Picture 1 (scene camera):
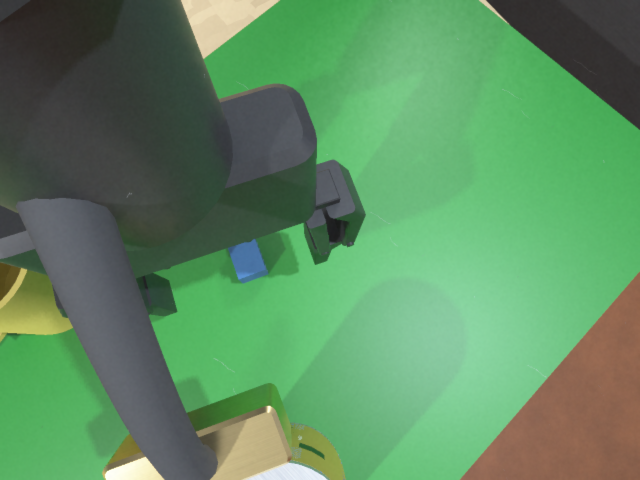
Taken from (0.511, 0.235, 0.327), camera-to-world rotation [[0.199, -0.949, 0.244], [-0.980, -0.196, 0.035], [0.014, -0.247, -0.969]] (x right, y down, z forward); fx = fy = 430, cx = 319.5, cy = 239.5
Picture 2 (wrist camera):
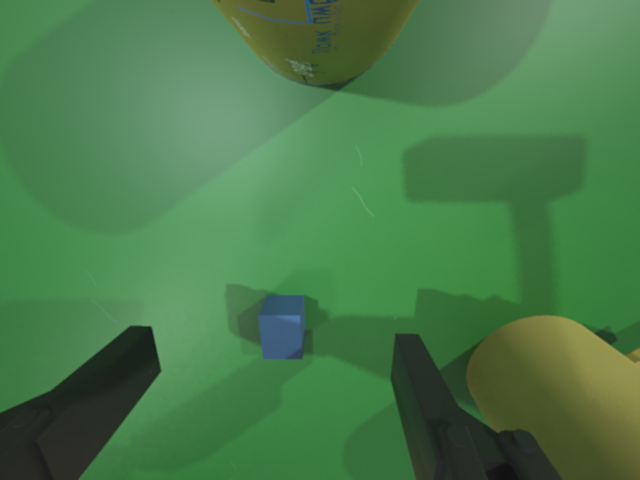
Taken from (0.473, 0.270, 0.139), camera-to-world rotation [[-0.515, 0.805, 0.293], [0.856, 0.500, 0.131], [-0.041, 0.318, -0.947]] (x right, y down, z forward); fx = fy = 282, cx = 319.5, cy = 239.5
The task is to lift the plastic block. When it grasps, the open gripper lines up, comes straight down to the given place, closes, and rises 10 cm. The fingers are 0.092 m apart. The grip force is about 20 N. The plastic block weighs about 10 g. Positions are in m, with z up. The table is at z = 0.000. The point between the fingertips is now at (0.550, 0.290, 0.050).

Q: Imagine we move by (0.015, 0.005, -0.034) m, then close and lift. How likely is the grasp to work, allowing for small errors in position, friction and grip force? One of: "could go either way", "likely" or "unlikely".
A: likely
